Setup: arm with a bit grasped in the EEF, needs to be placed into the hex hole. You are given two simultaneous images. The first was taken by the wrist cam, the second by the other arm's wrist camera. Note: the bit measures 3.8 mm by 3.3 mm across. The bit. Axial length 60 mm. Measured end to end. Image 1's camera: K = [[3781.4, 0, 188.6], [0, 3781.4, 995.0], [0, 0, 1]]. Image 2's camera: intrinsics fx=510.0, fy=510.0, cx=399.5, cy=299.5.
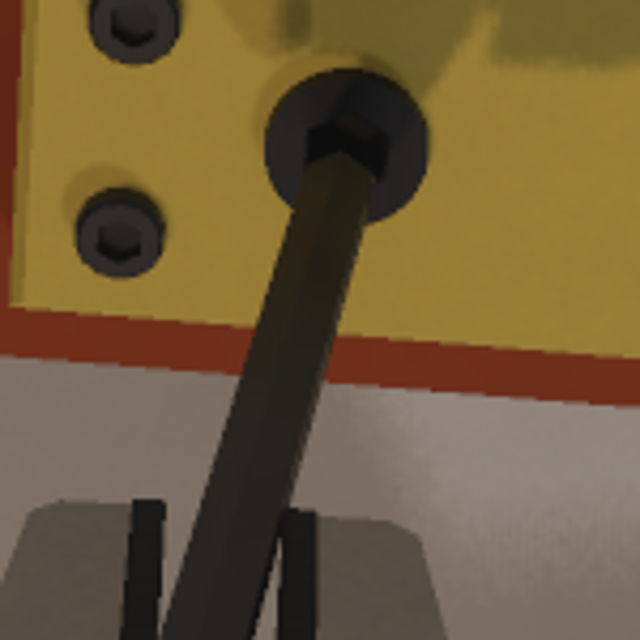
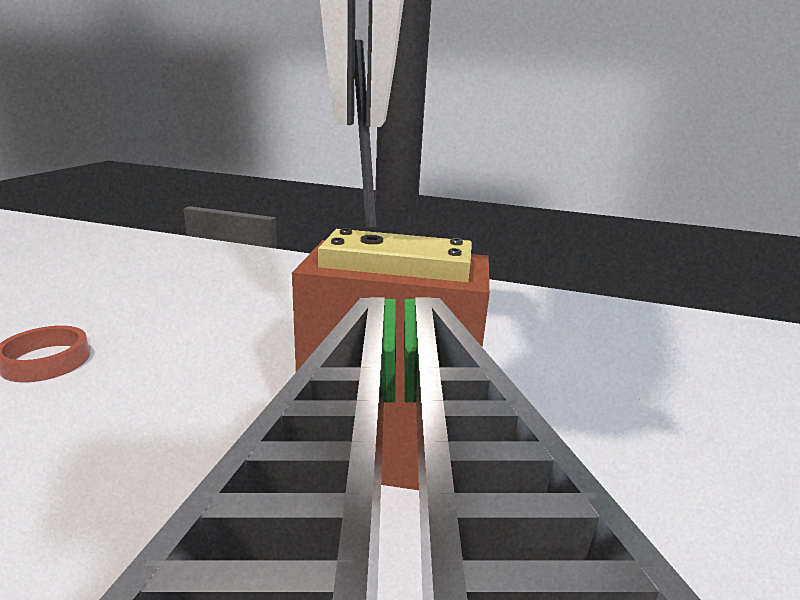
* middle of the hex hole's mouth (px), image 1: [346, 154]
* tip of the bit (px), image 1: [338, 185]
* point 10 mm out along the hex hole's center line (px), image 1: [345, 253]
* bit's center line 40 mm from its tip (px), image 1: [225, 575]
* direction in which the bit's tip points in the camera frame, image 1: [0.15, -0.57, 0.81]
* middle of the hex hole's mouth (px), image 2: [371, 238]
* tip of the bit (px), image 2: [371, 227]
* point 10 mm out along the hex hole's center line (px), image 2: [372, 210]
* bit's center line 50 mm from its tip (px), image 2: [359, 73]
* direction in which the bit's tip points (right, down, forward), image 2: [0.05, 0.94, 0.32]
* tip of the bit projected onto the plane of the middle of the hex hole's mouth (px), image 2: [370, 237]
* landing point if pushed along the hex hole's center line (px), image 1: [339, 147]

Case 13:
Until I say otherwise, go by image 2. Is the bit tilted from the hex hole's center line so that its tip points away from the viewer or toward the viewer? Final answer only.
toward

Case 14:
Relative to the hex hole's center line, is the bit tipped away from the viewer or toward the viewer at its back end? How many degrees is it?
away, 6°

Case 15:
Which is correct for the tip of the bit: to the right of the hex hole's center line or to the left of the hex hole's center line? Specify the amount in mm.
0 mm

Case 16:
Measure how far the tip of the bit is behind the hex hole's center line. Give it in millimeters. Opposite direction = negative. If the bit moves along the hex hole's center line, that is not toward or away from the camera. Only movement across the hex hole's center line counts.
0

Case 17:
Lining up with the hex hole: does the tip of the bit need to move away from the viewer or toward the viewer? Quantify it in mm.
0 mm

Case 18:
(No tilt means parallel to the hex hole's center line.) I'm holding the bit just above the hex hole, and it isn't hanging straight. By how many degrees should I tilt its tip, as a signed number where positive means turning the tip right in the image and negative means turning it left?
-6°

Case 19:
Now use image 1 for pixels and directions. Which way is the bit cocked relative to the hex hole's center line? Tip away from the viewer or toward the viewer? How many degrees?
away, 5°
